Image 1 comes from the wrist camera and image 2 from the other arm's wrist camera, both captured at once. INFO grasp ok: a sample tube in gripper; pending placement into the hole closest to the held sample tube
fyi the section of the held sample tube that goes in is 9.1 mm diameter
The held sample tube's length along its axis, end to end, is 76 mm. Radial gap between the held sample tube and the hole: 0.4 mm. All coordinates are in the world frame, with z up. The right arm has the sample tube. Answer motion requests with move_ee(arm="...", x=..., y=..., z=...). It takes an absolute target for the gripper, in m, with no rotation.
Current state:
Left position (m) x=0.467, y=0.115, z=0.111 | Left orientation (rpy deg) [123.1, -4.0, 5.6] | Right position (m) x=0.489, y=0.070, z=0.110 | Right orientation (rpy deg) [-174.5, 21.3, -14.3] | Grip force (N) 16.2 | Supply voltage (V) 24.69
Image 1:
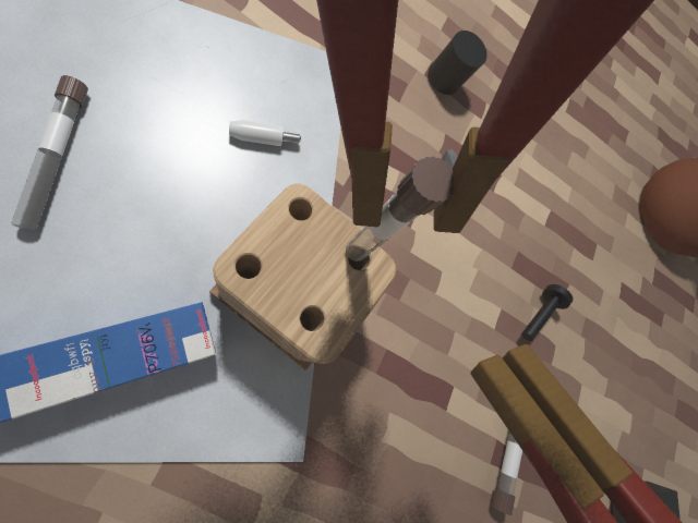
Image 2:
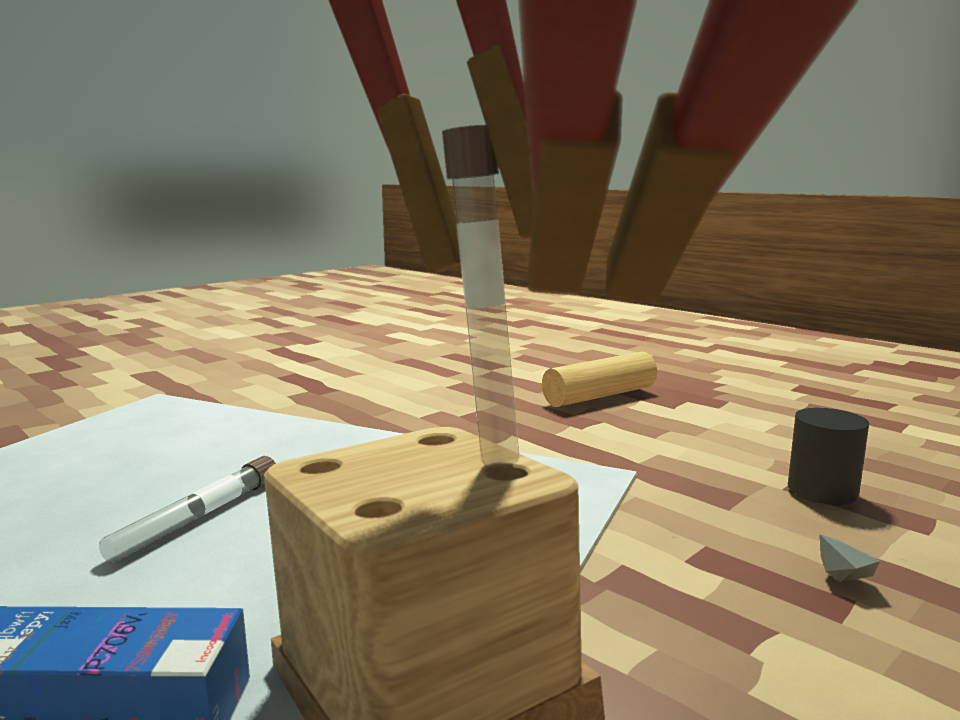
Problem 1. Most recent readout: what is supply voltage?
24.69 V
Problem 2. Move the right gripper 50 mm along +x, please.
move_ee(arm="right", x=0.539, y=0.070, z=0.110)
